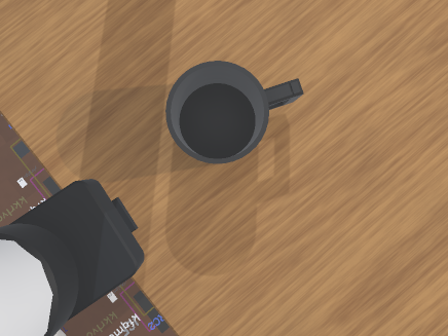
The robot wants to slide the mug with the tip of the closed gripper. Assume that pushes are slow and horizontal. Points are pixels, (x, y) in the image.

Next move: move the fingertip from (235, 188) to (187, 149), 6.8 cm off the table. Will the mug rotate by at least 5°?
Yes
